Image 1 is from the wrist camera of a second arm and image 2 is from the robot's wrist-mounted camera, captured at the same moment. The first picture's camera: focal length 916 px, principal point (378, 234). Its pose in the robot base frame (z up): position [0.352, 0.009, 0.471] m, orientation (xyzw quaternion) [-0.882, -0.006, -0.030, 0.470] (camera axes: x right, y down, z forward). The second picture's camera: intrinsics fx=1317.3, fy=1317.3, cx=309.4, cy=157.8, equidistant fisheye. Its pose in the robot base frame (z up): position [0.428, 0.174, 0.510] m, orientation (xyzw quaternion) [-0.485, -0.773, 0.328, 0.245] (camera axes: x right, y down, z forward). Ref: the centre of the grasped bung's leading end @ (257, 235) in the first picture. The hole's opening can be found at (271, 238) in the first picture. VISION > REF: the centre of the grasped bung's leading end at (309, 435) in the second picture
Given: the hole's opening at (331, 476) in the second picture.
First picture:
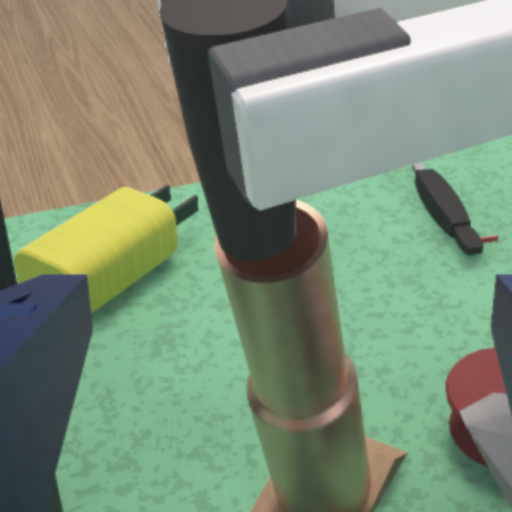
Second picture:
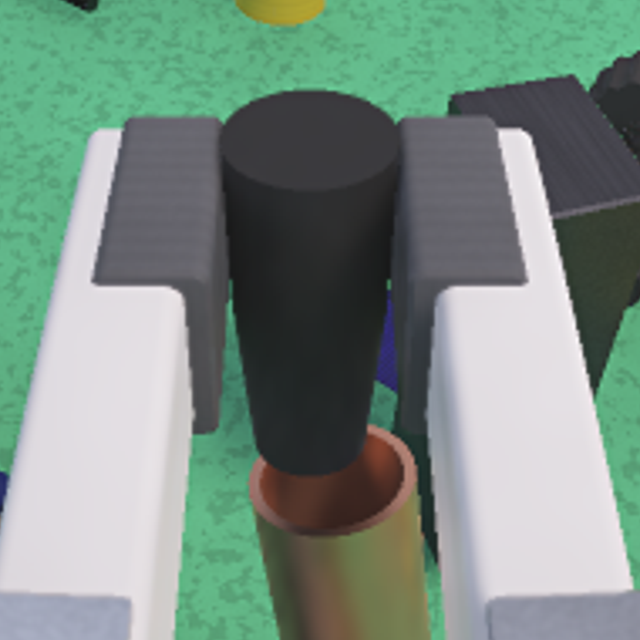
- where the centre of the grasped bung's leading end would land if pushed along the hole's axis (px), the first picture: (261, 252)
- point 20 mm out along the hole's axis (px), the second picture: (313, 349)
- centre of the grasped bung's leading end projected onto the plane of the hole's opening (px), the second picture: (314, 462)
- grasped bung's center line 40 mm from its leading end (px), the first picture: (226, 26)
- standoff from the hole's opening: 5 mm
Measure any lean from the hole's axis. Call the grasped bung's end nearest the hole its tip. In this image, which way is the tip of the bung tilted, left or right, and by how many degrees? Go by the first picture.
Left, 3 degrees
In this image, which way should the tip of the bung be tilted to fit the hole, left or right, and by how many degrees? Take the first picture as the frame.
Right, 3 degrees
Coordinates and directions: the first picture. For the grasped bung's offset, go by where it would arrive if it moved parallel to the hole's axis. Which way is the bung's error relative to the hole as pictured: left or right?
Left
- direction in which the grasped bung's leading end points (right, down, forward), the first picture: [0.03, 0.77, 0.64]
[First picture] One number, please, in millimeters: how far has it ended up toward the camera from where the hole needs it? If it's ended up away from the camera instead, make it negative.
+3 mm
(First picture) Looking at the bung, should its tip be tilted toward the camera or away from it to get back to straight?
away
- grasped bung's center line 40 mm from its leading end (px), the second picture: (309, 164)
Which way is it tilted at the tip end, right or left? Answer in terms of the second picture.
left
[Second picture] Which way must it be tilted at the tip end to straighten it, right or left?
right
